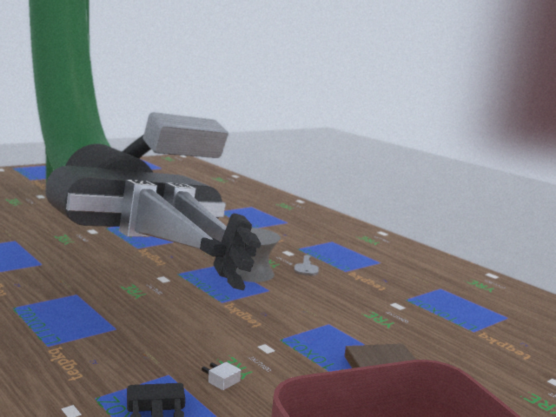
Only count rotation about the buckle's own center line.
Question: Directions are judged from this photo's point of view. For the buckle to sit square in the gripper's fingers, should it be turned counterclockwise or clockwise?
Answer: counterclockwise
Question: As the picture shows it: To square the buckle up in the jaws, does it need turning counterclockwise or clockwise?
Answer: counterclockwise
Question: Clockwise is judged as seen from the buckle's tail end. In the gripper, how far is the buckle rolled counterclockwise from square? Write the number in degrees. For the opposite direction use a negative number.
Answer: 8
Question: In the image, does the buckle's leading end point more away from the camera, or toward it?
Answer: toward
